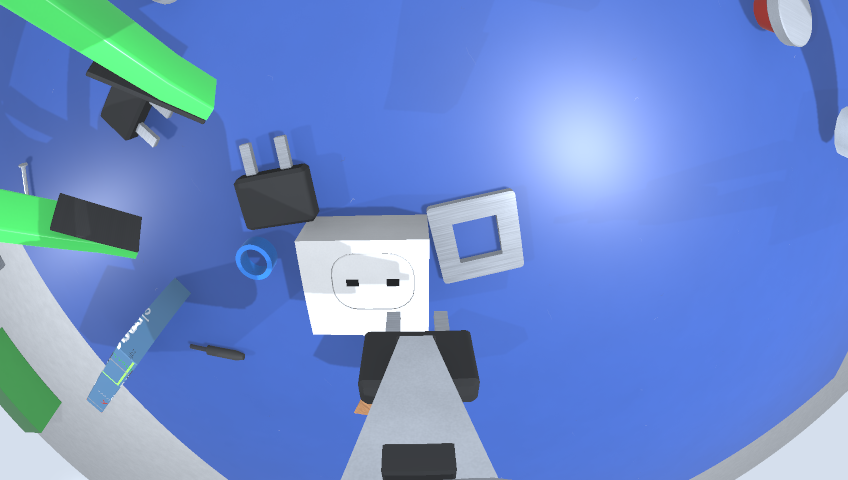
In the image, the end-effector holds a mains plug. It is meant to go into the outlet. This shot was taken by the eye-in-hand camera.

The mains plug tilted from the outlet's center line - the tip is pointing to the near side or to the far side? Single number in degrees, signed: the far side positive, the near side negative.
0
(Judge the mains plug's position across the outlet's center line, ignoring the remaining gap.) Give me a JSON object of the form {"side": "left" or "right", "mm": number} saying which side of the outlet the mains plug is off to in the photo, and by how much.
{"side": "right", "mm": 24}
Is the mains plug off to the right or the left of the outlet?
It's off to the right.
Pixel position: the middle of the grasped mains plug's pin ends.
(417, 314)
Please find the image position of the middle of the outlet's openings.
(372, 282)
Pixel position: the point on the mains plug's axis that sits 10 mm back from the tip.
(417, 327)
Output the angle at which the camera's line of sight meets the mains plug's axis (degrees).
38°
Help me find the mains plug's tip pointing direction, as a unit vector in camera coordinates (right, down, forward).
[-0.03, -0.44, 0.90]
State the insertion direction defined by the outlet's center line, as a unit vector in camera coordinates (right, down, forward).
[-0.03, -0.45, 0.89]
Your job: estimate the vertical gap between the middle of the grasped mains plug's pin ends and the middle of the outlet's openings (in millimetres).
27 mm
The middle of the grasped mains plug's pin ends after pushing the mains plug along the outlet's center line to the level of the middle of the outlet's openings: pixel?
(416, 283)
